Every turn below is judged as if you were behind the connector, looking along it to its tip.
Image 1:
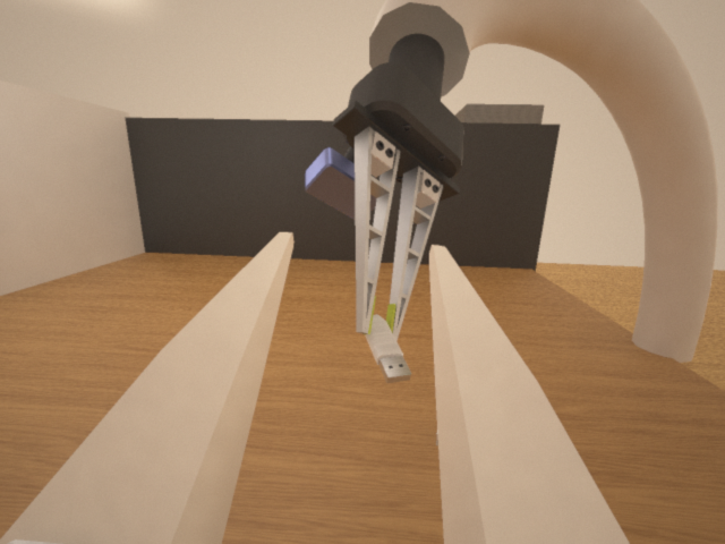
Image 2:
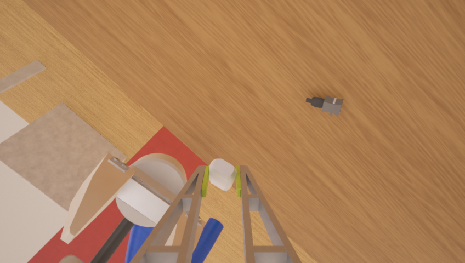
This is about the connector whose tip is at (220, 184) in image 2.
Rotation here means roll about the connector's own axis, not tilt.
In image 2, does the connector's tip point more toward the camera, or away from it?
Away
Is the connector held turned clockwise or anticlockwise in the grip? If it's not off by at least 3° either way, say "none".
Clockwise
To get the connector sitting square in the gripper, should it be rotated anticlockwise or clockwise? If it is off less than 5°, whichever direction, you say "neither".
Anticlockwise
